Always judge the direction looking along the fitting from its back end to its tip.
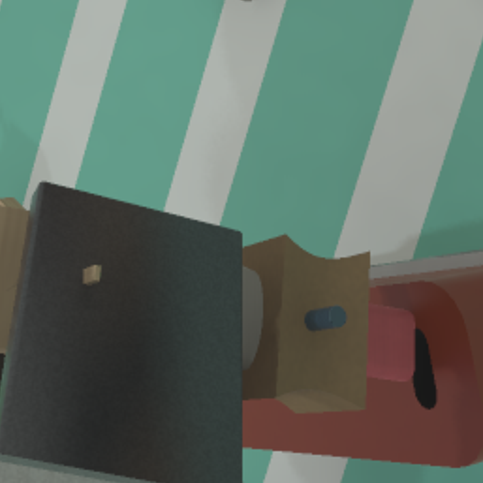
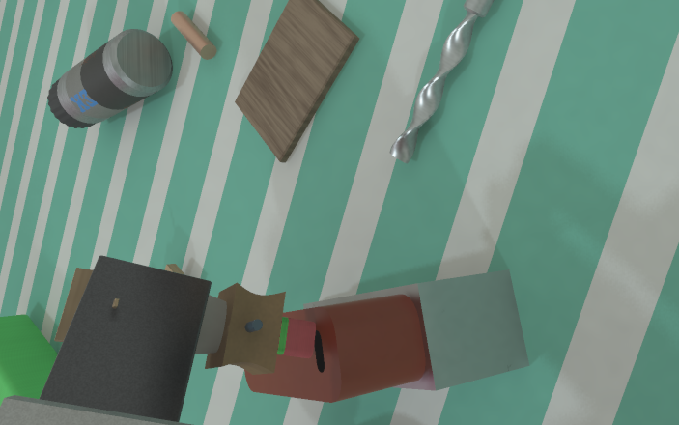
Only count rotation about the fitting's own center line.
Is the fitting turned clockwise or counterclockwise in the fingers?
Clockwise

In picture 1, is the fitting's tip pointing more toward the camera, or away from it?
Away

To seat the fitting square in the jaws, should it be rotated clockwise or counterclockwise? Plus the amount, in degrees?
22° counterclockwise
